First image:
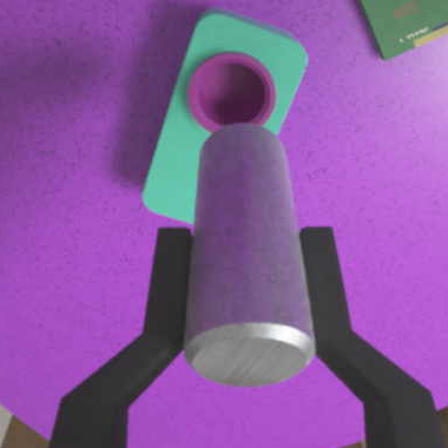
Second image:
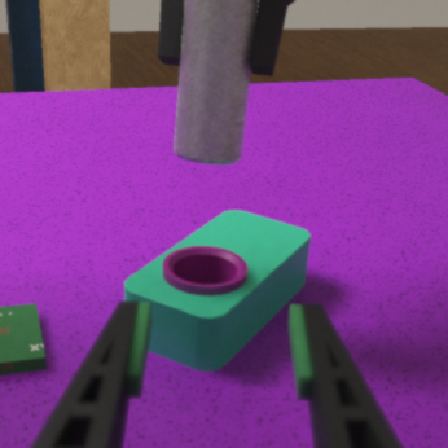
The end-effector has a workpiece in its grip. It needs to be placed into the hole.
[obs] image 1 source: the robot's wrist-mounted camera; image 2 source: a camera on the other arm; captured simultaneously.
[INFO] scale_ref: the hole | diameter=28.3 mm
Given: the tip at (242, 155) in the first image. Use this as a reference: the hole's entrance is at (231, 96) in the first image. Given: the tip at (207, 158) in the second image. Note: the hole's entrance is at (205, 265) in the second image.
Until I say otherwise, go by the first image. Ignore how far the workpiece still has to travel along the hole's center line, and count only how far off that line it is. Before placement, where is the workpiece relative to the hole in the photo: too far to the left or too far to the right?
It's too far to the right.
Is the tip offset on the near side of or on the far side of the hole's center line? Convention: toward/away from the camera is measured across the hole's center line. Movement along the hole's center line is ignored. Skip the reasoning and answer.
Far side
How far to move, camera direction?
6 mm toward the camera.
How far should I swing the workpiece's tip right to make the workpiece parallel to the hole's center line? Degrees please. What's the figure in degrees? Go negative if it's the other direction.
-1
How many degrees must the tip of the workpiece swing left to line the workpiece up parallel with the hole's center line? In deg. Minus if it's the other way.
1
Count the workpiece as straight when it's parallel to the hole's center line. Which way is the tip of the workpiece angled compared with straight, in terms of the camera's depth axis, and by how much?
Toward the camera, 11°
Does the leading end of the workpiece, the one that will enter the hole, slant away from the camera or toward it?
toward
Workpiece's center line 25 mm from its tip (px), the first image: (244, 208)
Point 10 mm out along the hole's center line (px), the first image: (232, 104)
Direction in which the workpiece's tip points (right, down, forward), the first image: [0.01, -0.61, 0.79]
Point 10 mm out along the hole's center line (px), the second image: (206, 245)
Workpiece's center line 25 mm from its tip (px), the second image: (212, 95)
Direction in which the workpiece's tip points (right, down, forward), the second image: [-0.10, 0.93, 0.35]
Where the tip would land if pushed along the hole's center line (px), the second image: (202, 258)
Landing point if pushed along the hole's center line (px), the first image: (238, 109)
